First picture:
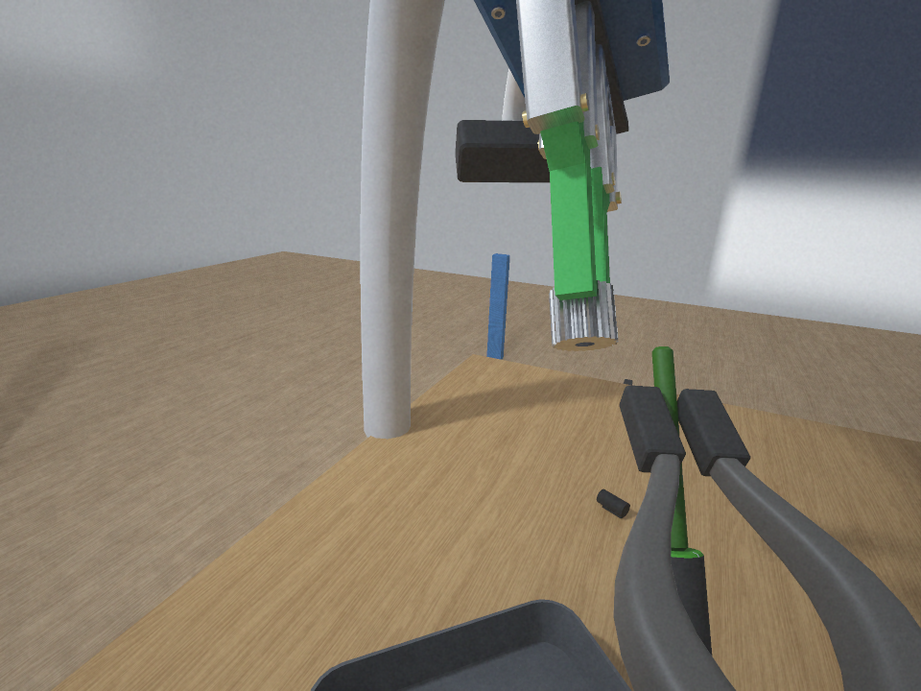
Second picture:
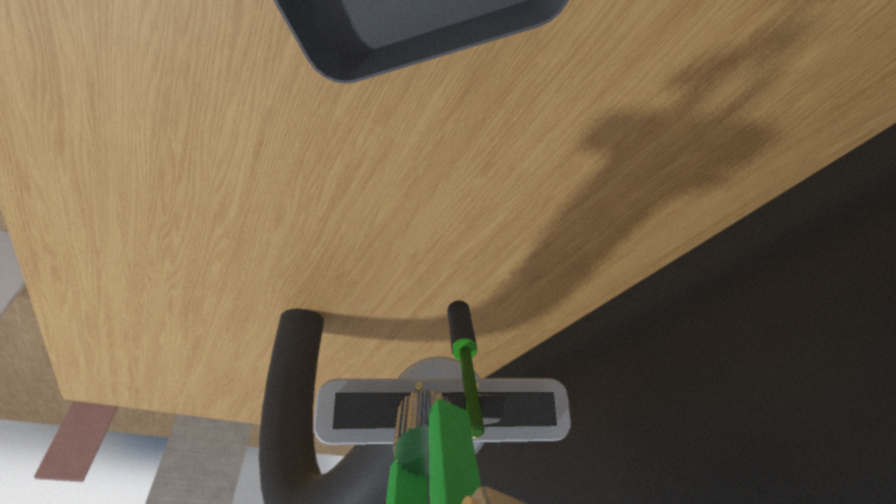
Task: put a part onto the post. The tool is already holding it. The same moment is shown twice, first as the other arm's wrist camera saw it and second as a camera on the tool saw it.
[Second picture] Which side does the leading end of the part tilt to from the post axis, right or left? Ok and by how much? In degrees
right, 1°

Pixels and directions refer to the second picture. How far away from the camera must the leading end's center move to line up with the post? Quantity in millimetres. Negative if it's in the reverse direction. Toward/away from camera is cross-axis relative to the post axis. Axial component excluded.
13.4

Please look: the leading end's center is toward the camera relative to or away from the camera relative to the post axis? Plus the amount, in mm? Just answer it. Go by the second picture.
toward, 13.4 mm

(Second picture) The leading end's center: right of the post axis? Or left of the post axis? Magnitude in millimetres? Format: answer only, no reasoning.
left, 17.8 mm

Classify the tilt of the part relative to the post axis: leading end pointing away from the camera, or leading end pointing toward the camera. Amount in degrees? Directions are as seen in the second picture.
away, 2°

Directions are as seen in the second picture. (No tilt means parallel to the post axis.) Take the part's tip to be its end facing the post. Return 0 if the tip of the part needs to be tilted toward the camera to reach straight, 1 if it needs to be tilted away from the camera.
0
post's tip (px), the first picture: (662, 347)
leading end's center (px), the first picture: (584, 344)
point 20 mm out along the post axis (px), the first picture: (657, 281)
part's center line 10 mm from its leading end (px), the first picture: (582, 313)
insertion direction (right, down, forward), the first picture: [-0.01, 0.98, -0.19]
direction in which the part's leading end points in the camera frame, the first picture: [0.02, 0.97, -0.23]
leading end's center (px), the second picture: (426, 413)
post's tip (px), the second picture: (477, 433)
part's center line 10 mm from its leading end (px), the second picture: (425, 434)
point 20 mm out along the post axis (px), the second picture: (484, 478)
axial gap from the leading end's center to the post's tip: 2.9 mm
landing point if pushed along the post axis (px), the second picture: (426, 408)
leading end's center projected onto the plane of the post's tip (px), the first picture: (585, 353)
